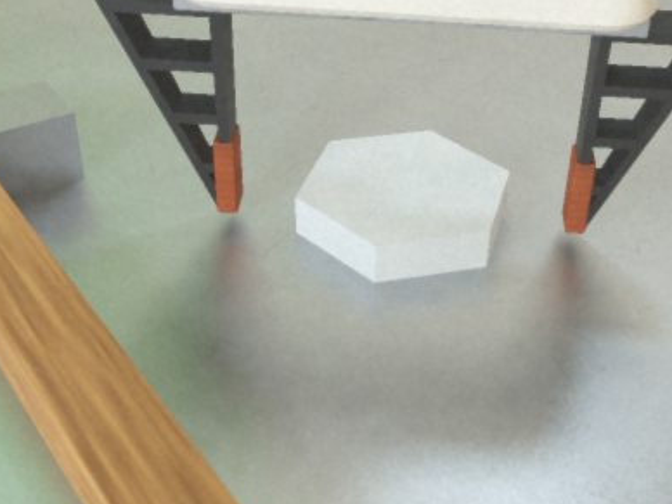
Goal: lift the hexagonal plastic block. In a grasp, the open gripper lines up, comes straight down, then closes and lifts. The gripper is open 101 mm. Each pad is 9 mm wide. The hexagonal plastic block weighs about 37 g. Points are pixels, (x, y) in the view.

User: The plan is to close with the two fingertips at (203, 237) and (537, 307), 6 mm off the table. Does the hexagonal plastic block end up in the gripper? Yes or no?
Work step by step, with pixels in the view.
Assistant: Way in: clear.
The fingers overlap it by 7 mm from their tips.
They only catch its edge, so the first finger pushes it aside.
Answer: No
